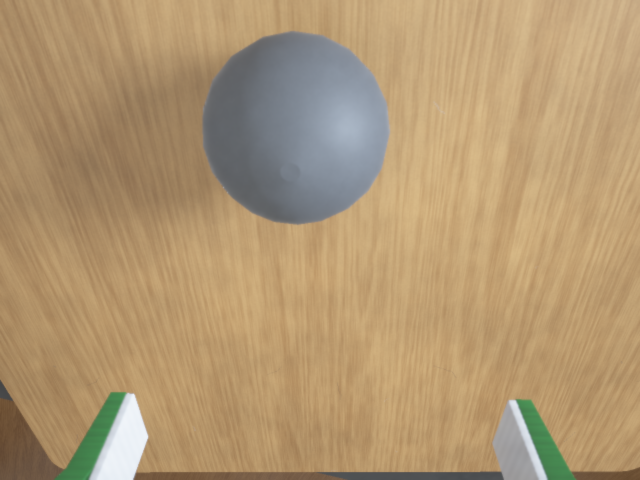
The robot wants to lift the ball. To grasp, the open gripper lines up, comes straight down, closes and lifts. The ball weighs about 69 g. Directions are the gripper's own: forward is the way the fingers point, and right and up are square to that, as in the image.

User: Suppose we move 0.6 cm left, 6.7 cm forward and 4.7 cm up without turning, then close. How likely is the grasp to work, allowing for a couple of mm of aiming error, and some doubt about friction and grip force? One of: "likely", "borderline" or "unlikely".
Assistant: likely

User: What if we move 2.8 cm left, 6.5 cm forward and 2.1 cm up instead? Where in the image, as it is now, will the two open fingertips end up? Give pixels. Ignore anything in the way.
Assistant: (112, 215) and (375, 219)

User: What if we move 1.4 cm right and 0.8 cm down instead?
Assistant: (200, 434) and (544, 440)

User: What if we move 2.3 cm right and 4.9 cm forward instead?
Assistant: (254, 293) and (521, 297)

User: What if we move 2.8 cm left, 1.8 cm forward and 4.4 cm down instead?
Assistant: (106, 445) and (373, 450)
